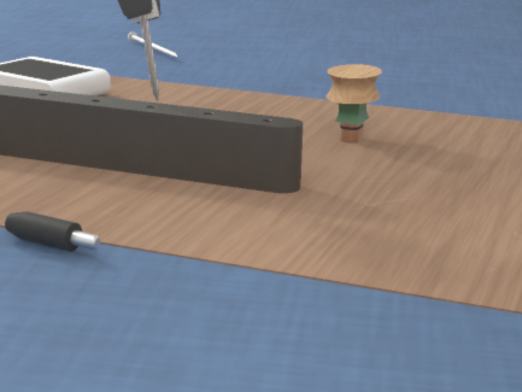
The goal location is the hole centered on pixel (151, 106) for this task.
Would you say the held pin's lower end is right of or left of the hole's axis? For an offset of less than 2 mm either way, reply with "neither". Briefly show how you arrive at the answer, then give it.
Lower end at (157, 101), hole at (151, 106)
Gap along the axis ≈ 0.2 mm
Pushed straight in, it lands at (157, 101)
Its miss has a component of 6.5 px right
Scale that way ≈ 2.17 px/mm
Offset = 6.5 / 2.17 = 3.0 mm
Answer: right
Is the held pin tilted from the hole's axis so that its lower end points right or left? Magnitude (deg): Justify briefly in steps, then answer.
Lower end at (157, 101)
30 mm back along its center line: (147, 40)
If it were straight, that would be at (158, 37)
The difference has a component of 10.7 px left
At about 2.18 px/mm, that's 10.7 / 2.18 = 4.9 mm
Its upper end leans asin(4.9 / 30) = 9° that way, so its lower end points right
Answer: 9° right
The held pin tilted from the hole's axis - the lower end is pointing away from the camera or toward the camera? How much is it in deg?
8° away
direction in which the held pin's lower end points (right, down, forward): [0.14, 0.92, 0.36]
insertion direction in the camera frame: [-0.02, 0.97, 0.23]
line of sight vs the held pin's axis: 69°
